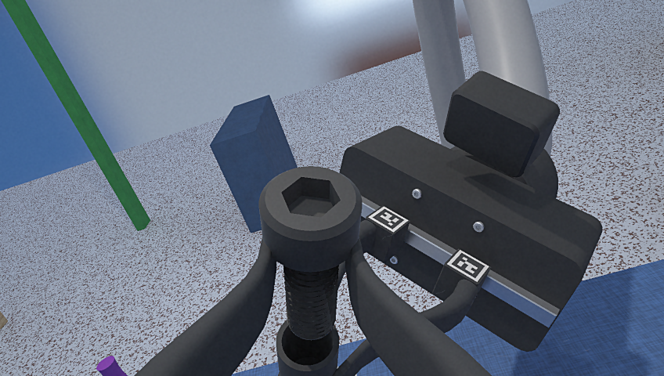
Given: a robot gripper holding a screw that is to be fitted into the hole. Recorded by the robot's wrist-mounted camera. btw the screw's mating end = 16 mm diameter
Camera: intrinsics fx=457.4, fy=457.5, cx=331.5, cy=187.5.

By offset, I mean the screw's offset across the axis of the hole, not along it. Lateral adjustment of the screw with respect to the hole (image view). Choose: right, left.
Left
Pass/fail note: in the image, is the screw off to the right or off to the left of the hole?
Off to the right
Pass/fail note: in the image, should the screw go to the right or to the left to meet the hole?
To the left
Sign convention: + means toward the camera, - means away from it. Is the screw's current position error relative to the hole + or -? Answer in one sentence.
The error is -.
